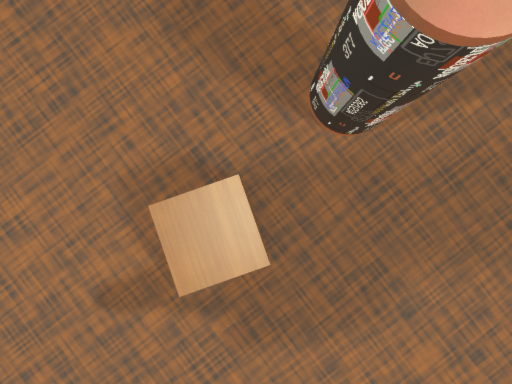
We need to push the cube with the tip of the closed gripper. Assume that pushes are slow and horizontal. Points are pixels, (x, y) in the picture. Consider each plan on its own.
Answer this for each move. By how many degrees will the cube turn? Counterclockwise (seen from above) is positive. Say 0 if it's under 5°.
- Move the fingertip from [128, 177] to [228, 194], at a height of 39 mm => -21
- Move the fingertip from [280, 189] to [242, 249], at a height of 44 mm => -31
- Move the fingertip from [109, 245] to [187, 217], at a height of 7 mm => -27
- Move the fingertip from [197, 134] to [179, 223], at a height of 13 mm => 40
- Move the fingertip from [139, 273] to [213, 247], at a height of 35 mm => 25
